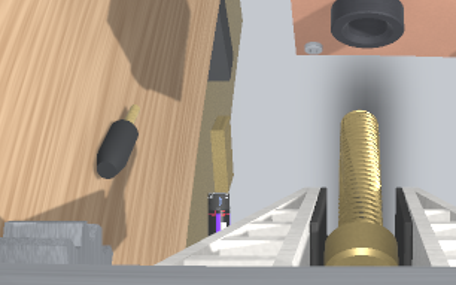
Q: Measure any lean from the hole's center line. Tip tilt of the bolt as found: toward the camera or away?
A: As found, the tip is tilted 31° away from the camera.
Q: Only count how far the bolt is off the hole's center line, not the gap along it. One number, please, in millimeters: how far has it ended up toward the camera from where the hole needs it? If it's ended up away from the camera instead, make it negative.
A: -2 mm
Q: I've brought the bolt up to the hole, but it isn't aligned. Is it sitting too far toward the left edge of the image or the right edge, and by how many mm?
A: The left edge, 2 mm
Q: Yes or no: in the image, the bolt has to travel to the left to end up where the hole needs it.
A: No
